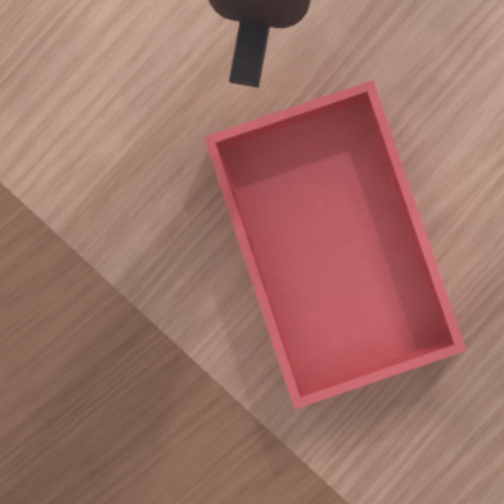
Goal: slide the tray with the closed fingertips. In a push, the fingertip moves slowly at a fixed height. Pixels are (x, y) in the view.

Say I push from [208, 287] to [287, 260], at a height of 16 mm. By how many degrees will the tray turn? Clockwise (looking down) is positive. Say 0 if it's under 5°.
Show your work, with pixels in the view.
In the view, it goes mostly right.
The center of mass is at [333, 243].
The push's line passes through the center of mass.
Pushing right, through the center of mass, slides it with almost no turn.
Answer: 0
